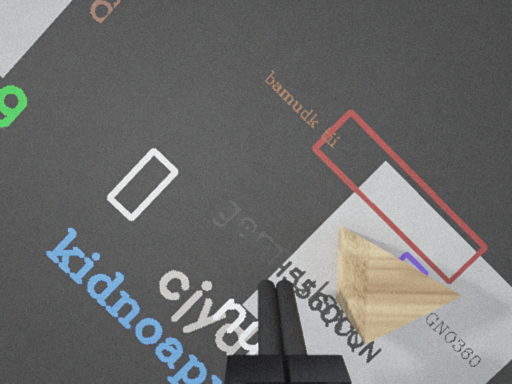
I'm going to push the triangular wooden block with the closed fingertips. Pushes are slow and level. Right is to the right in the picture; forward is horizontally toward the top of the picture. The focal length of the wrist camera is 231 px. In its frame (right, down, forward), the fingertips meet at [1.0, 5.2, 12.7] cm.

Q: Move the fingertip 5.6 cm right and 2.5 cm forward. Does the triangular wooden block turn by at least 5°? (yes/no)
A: yes
